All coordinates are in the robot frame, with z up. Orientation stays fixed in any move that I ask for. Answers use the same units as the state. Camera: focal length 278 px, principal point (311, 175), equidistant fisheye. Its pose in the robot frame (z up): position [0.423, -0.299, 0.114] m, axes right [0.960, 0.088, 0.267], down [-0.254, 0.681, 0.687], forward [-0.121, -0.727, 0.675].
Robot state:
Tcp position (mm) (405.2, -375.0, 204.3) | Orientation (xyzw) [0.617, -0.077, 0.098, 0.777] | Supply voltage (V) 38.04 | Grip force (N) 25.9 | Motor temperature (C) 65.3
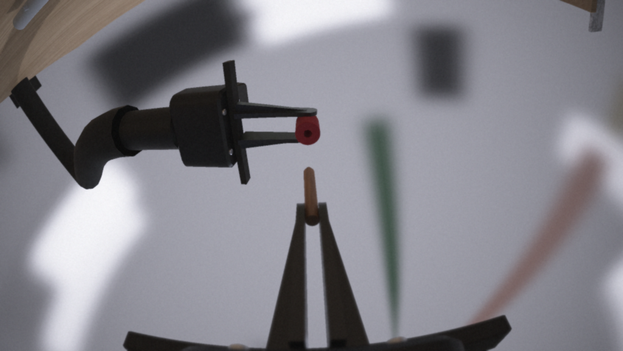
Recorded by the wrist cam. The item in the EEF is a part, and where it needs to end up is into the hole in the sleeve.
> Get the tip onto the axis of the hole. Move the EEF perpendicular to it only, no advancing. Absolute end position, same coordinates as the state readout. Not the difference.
(404.3, -374.1, 208.1)
